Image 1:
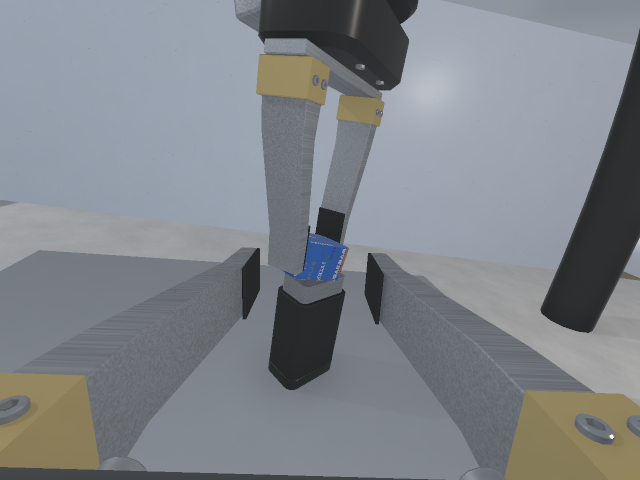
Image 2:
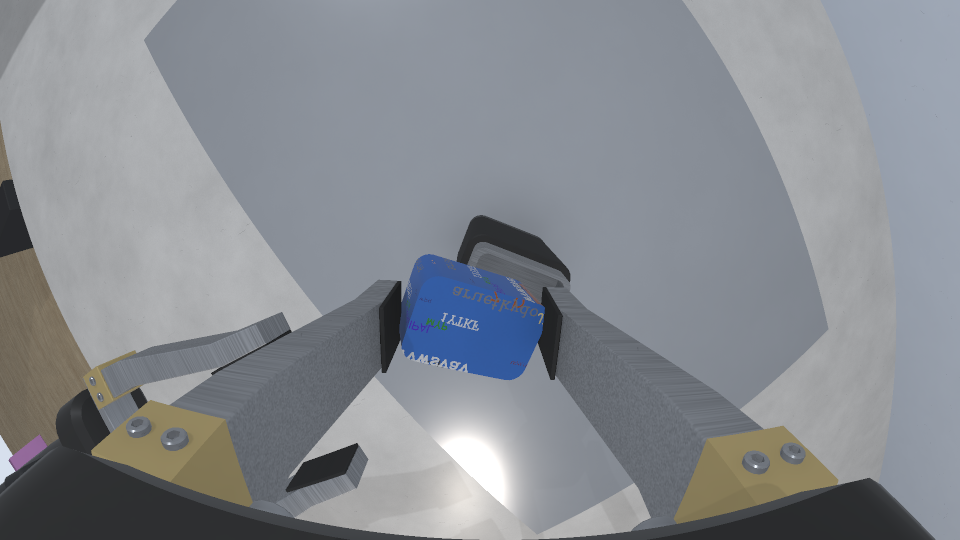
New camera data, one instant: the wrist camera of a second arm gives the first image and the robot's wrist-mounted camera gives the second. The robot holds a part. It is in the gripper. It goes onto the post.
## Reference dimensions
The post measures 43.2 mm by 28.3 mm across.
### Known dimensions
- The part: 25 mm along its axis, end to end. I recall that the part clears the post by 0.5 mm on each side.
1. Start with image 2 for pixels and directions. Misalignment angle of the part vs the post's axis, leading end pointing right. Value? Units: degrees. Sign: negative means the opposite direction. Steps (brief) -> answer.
Leading end at x=462, y=303
20 mm back along its center line: x=473, y=326
If it were straight, that would be at x=460, y=322
The difference has a component of 12.6 px right
At about 2.9 px/mm, that's 12.6 / 2.9 = 4.3 mm
Its back end leans asin(4.3 / 20) = 12° that way, so its leading end points left
=> -12
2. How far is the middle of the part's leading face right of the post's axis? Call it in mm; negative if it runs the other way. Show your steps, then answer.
Leading end at x=462, y=303, post at x=513, y=294
Gap along the axis ≈ 9.8 mm
Pushed straight on, it lands at x=463, y=296
Its miss has a component of 50.5 px left
Scale that way ≈ 2.42 px/mm
Offset = 50.5 / 2.42 = 20.9 mm
=> -20.9
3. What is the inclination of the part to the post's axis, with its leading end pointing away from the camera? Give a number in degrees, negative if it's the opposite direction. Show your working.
If it were straight, the part would be seen about 19° from end-on
It's seen about 26° from end-on
Its back end leans 26 - 19 = 7° farther from the camera, so its leading end points closer to the camera
=> -7
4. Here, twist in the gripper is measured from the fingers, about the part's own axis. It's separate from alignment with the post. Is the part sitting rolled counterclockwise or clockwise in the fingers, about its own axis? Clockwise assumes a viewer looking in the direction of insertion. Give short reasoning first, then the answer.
Across its leading end, its midline runs from x=406, y=288 to x=514, y=317
Square in the fingers, that would run from x=403, y=306 to x=518, y=301
So it's rolled about 19° clockwise
=> clockwise
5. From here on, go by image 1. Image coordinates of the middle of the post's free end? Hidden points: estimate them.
x=315, y=273
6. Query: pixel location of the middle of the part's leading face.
x=305, y=271
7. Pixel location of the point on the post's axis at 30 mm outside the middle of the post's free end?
x=321, y=238
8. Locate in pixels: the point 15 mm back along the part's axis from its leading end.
x=312, y=251
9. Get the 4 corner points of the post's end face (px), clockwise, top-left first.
x=282, y=271, x=322, y=262, x=346, y=276, x=306, y=287
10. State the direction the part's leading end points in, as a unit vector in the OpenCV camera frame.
[-0.32, 0.94, 0.14]
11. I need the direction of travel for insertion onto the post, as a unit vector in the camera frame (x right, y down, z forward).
[-0.16, 0.94, 0.32]
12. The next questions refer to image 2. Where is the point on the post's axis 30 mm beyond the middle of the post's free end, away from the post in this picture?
x=521, y=320
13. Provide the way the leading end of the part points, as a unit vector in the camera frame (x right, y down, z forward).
[-0.23, -0.31, 0.92]
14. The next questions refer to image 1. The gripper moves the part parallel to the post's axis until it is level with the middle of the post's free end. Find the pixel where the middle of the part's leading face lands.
x=303, y=283
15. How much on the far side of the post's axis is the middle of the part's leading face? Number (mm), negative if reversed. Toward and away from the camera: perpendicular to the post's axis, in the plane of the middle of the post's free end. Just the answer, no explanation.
-19.4
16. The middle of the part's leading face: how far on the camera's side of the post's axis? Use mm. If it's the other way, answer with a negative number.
19.4
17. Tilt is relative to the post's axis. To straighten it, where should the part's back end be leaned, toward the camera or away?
It should be leaned toward the camera.
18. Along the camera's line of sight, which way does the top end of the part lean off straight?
Away from the camera
